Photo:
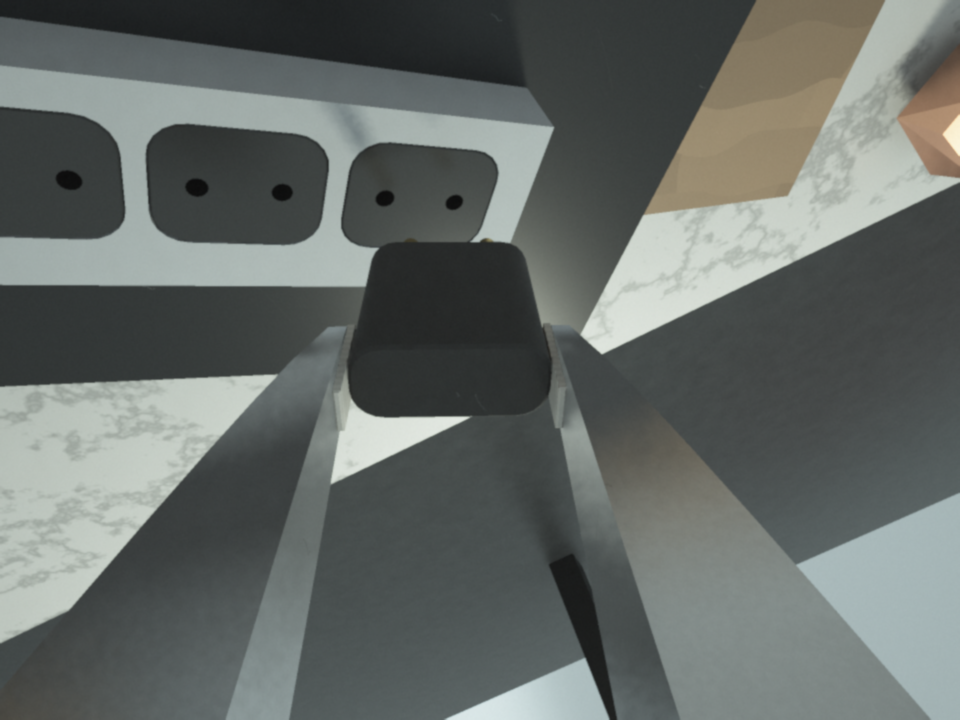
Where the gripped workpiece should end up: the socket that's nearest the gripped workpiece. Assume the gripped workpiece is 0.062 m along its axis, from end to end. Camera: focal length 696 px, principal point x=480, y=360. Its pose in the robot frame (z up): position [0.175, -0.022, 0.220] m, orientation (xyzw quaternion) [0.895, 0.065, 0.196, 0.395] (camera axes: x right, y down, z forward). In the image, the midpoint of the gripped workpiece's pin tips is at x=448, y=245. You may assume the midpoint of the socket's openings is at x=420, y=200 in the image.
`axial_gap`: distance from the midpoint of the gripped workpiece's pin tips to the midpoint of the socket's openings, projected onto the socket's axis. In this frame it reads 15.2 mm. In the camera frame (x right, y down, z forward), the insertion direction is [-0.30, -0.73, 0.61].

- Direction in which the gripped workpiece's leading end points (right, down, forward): [-0.04, -0.53, 0.85]
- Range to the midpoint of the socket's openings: 18.6 cm
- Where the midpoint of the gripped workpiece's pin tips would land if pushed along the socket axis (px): x=433, y=209
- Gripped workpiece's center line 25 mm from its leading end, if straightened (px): x=478, y=314

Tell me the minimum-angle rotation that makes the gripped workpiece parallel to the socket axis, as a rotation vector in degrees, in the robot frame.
[13, 19, 0]

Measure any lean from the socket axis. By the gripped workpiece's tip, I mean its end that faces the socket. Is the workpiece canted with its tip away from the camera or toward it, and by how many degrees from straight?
Tip away from the camera, 21.6°

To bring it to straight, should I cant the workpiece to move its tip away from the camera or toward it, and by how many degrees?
Tip toward the camera, 21.6°

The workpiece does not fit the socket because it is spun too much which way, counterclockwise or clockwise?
counterclockwise

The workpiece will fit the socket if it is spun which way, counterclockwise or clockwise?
clockwise

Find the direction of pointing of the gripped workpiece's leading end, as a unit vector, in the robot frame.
[0.32, -0.23, -0.92]

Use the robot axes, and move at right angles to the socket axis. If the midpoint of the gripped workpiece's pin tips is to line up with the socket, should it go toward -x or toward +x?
-x

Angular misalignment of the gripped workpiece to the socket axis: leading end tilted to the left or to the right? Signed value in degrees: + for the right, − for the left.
8.8

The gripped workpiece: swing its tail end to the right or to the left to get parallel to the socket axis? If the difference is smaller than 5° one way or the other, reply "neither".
Right

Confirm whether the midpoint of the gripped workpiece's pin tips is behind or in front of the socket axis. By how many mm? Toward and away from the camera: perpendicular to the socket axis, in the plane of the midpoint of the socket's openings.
Behind, 4.3 mm

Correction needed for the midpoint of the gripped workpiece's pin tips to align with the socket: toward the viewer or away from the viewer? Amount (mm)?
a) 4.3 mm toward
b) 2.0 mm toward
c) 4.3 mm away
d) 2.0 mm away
a

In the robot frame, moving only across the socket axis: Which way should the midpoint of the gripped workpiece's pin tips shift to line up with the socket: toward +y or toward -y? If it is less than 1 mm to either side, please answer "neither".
+y

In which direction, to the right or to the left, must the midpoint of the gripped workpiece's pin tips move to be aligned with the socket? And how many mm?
Left, 2.3 mm

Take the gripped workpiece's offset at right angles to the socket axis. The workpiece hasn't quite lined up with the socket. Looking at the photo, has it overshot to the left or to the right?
It has overshot to the right.
